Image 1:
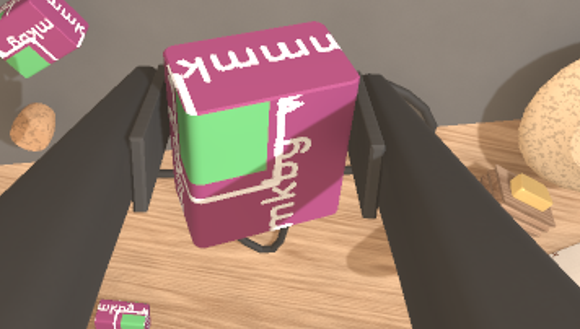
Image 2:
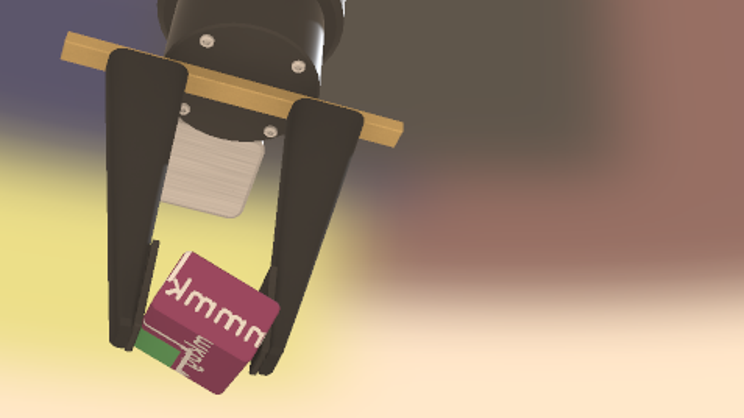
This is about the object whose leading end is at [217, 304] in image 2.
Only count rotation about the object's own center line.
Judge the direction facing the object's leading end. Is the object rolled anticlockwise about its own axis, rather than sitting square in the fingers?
no
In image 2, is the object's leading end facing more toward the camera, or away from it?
toward
